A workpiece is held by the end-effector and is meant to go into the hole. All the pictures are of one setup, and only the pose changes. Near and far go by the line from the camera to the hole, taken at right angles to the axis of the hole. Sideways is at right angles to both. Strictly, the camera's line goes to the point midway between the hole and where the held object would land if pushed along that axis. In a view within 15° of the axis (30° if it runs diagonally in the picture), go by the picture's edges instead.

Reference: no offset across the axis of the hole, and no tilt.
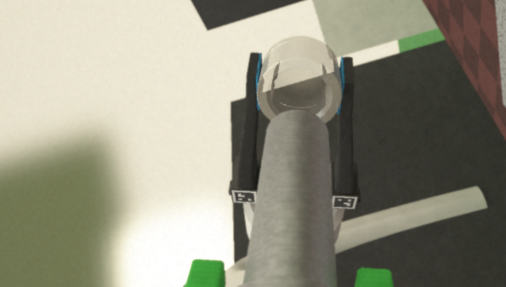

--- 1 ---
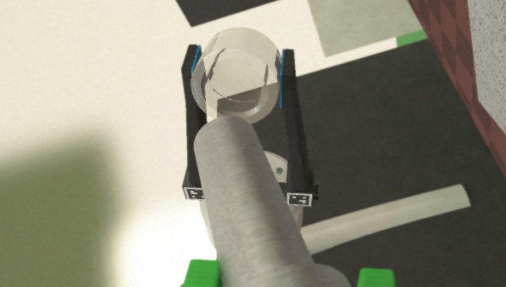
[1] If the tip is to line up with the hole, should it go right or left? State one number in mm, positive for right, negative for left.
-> -2
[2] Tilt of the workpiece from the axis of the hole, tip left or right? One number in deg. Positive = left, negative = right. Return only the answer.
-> 19
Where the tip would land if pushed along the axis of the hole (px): [235, 104]
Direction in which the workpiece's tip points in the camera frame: [-0.31, -0.44, 0.84]

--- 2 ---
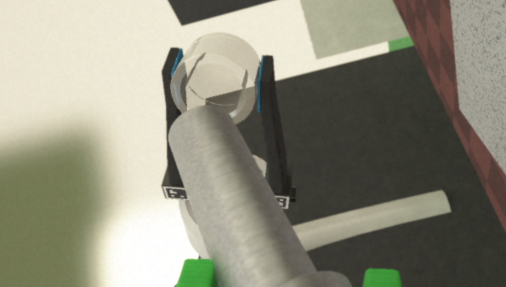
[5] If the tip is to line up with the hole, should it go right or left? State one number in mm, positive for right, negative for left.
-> 0
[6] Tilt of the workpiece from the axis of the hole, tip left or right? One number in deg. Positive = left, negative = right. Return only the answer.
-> 28
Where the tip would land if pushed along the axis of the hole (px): [216, 85]
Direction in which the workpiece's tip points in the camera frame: [-0.43, -0.53, 0.73]

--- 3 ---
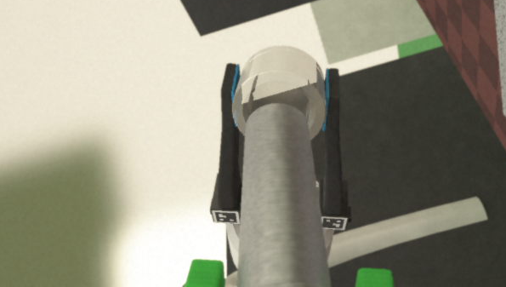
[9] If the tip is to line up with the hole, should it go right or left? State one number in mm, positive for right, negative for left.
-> 0
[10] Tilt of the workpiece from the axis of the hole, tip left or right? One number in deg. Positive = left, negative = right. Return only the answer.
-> 6
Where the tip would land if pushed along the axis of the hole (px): [278, 113]
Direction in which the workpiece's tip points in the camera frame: [-0.06, -0.54, 0.84]

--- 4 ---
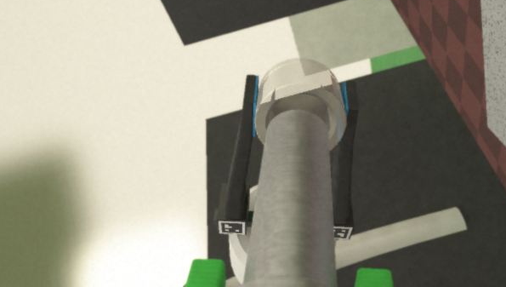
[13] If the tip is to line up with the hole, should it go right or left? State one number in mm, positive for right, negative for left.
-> 1
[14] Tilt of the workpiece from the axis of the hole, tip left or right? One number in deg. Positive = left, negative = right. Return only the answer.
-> -3
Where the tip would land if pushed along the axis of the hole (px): [297, 119]
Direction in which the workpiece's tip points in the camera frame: [0.04, -0.49, 0.87]

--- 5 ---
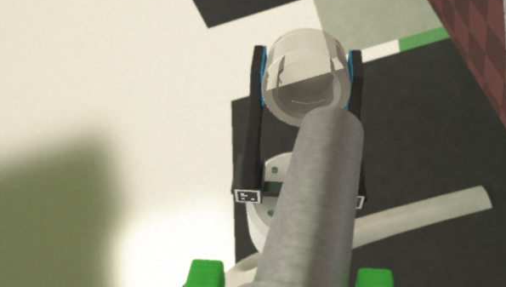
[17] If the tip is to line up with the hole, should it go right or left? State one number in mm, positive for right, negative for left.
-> -10
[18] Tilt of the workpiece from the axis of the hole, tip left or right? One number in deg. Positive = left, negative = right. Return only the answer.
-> -10
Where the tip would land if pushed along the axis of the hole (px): [330, 98]
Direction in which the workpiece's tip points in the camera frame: [0.20, -0.53, 0.83]

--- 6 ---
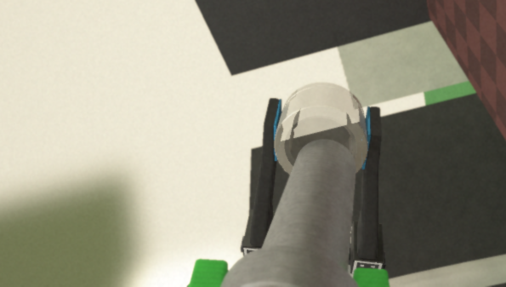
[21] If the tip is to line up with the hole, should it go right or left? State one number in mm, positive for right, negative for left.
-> -3
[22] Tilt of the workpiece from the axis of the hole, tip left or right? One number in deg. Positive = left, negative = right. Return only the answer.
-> -4
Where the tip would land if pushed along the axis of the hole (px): [326, 160]
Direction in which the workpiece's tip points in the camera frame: [0.18, -0.27, 0.95]

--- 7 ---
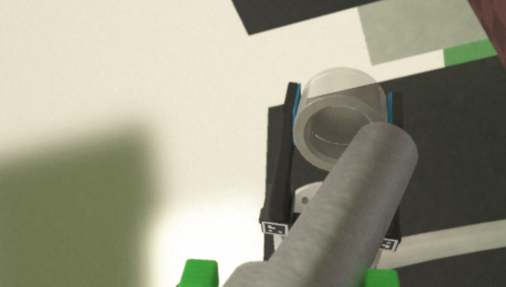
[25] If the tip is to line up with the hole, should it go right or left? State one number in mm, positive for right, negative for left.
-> -18
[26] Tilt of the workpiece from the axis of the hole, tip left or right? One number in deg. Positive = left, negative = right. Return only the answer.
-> -20
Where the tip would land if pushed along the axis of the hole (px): [386, 136]
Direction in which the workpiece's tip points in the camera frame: [0.47, -0.42, 0.77]
